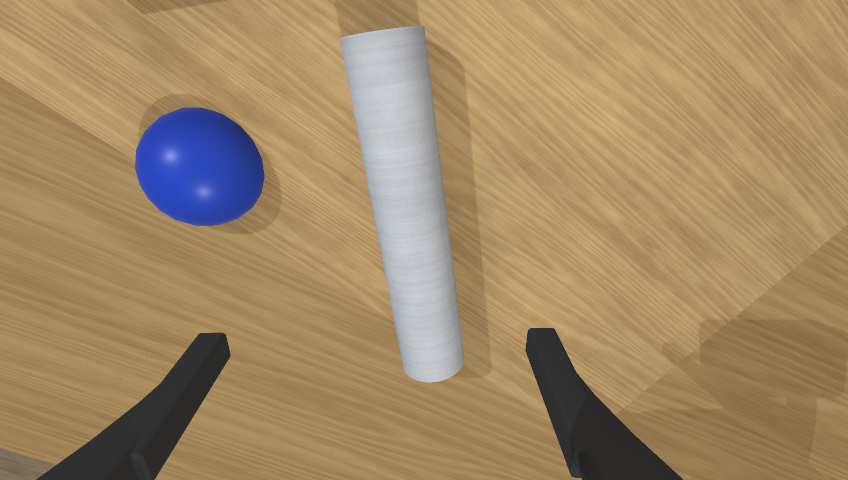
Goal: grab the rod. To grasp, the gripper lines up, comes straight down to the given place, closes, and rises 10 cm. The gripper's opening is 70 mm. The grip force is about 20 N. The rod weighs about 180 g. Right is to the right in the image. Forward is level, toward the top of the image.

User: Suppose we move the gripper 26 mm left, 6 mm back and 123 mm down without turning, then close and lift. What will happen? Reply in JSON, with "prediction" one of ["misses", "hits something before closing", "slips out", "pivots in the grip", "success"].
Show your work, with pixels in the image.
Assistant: Open fingertips: [276, 203] and [416, 201]
Their height above the table: 24 mm
Way in: a finger hits the rod at [418, 214].
Answer: {"prediction": "hits something before closing"}
